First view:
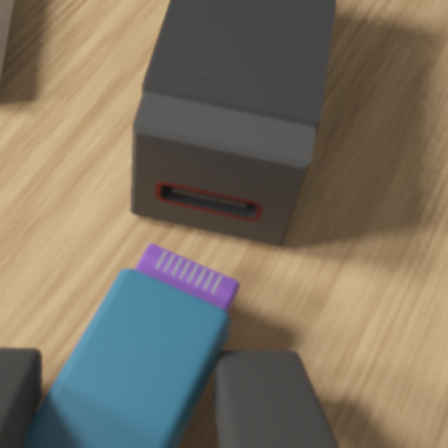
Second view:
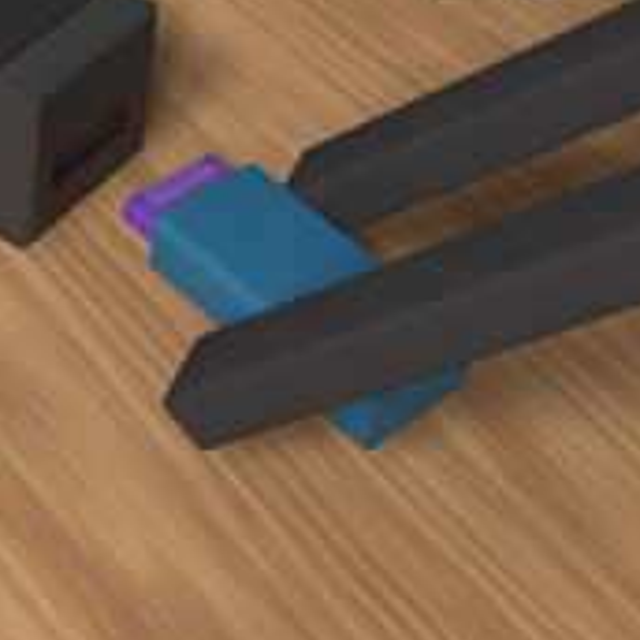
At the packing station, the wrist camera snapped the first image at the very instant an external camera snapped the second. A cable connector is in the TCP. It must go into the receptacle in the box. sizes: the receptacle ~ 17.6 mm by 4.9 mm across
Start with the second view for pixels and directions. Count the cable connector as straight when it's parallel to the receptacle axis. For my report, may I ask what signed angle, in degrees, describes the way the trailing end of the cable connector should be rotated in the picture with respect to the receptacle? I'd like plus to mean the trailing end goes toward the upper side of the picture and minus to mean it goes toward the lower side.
+10°

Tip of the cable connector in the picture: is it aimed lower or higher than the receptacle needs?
higher

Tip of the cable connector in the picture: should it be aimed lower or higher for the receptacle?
lower

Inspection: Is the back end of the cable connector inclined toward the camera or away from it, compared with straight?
The back end is inclined 9° toward the camera.

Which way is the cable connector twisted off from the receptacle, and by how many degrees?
Counterclockwise, 2°

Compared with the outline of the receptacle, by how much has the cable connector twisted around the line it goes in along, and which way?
Anticlockwise, 2°.

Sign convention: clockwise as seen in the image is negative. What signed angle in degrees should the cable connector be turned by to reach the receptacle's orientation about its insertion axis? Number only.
-2
